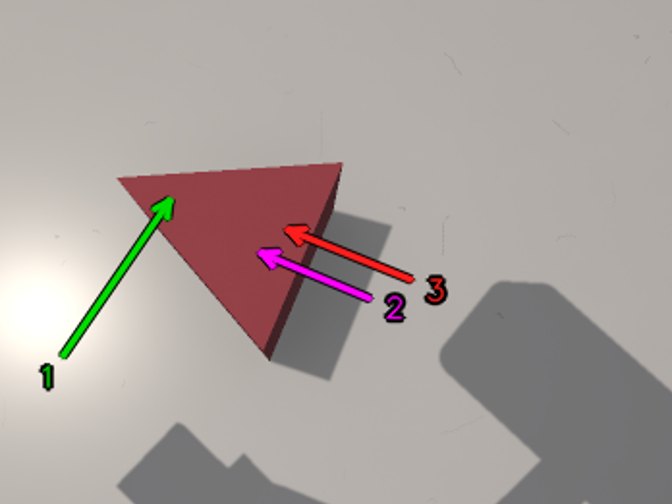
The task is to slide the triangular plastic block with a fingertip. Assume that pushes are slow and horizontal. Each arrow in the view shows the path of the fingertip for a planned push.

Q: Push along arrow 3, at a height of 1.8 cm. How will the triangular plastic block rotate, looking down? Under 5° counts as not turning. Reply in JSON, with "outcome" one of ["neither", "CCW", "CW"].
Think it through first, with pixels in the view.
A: The push goes from (410, 279) to (288, 230).
In the view, it goes mostly left.
The center of mass is at (246, 247).
The push's line passes above the center of mass.
Pushing left, above the center of mass, turns it counterclockwise.
Answer: {"outcome": "CCW"}
